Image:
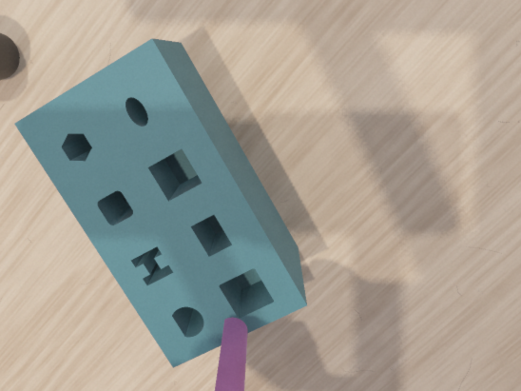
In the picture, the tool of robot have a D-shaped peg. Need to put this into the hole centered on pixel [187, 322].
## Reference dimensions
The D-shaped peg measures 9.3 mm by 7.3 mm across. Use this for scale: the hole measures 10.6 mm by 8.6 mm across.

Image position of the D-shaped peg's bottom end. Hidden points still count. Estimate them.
(232, 330)
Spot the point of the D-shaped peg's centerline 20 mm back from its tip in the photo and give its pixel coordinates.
(228, 372)
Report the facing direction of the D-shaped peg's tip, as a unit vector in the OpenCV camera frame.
[0.07, -0.23, 0.97]
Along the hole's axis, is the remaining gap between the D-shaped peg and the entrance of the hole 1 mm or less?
yes
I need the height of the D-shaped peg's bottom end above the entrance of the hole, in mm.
0 mm
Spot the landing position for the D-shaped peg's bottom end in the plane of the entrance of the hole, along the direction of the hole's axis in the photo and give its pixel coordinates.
(233, 330)
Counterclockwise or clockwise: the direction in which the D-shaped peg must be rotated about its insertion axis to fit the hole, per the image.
counterclockwise
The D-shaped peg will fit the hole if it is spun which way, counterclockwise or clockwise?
counterclockwise
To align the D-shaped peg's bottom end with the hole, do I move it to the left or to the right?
left
